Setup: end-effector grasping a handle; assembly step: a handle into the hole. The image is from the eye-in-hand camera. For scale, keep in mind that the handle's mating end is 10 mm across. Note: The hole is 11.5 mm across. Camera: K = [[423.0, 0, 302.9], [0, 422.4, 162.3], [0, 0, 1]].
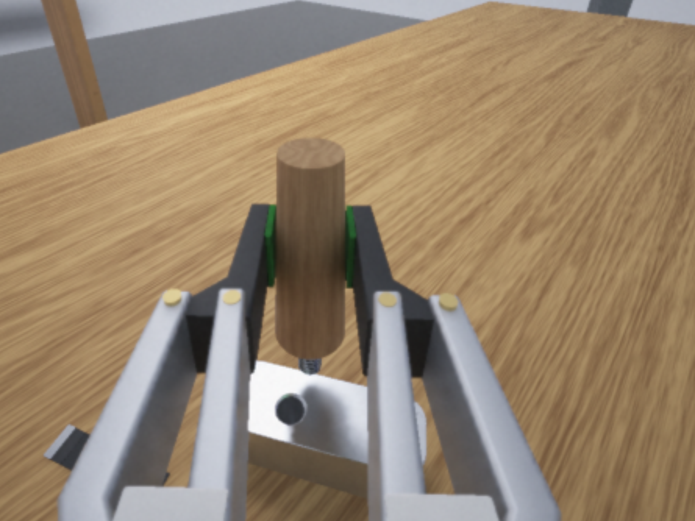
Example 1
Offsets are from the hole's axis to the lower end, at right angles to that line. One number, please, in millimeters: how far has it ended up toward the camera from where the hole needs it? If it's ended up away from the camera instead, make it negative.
-11.6 mm
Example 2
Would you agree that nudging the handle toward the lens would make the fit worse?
No
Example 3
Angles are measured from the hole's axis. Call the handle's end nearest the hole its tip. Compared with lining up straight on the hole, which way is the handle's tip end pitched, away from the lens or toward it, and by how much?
Toward the lens, 2°
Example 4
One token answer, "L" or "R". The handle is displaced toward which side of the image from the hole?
R
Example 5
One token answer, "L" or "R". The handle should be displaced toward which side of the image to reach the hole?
L
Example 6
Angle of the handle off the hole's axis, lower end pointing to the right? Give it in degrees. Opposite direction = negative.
0
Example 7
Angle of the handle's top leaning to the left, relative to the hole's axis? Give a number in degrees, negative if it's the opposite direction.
0
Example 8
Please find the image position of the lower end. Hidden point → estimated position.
[309, 365]
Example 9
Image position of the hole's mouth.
[290, 408]
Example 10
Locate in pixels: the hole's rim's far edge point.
[290, 394]
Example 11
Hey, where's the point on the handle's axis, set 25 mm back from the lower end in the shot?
[310, 324]
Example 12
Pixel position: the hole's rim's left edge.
[276, 409]
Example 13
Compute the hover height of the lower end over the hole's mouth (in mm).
10.7
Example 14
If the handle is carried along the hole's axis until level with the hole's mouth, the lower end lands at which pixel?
[309, 380]
